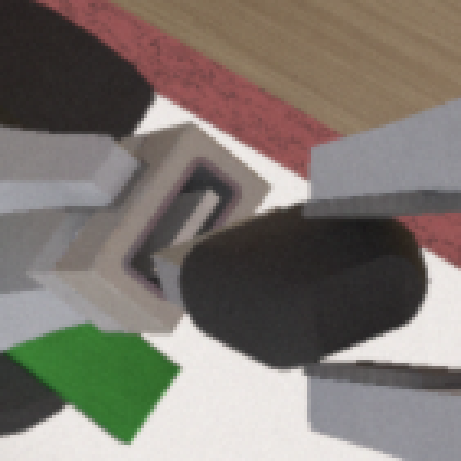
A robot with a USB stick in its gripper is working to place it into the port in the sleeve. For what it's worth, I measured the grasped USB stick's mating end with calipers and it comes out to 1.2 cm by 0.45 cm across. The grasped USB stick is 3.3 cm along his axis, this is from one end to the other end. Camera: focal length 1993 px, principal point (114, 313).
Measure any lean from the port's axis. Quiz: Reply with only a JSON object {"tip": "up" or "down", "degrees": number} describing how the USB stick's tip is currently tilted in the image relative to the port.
{"tip": "up", "degrees": 7}

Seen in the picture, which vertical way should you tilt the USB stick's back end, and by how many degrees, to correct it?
Up, 7°

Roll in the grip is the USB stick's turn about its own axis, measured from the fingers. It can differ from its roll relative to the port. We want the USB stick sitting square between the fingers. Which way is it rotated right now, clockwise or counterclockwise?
Right now it's rotated counterclockwise, by 21°.

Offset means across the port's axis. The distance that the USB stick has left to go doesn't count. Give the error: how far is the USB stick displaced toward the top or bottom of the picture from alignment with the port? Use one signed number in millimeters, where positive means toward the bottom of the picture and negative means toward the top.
+2.6 mm

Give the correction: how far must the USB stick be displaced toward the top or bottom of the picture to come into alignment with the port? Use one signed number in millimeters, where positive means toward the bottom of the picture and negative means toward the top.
-2.6 mm

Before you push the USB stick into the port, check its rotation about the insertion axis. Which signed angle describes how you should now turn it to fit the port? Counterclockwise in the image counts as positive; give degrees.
+33°

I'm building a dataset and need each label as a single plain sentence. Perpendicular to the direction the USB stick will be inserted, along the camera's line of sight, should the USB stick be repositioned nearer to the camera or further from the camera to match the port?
It should be repositioned further from the camera.

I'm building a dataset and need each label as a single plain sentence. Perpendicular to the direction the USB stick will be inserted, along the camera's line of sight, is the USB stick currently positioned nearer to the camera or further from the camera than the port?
It is positioned nearer to the camera.

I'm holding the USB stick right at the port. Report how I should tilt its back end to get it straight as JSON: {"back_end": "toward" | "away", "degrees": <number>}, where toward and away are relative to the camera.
{"back_end": "away", "degrees": 4}

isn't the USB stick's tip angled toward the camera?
no
